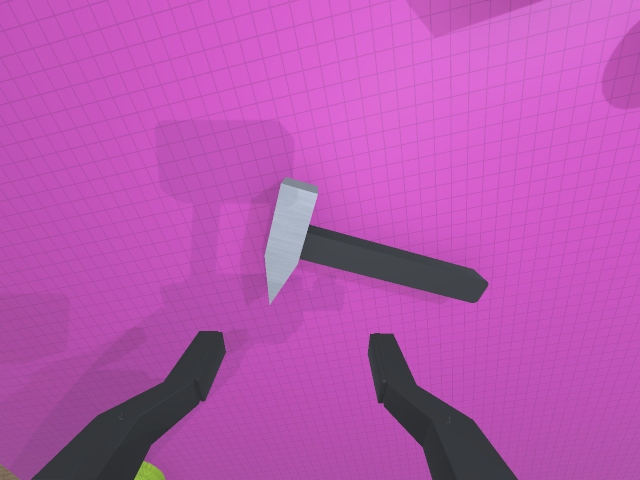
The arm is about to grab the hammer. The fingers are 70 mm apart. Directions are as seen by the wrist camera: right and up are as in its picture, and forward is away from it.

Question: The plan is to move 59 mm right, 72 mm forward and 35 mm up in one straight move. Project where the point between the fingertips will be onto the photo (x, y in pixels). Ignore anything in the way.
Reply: (382, 259)

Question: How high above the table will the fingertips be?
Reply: 11 mm

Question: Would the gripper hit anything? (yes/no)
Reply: yes
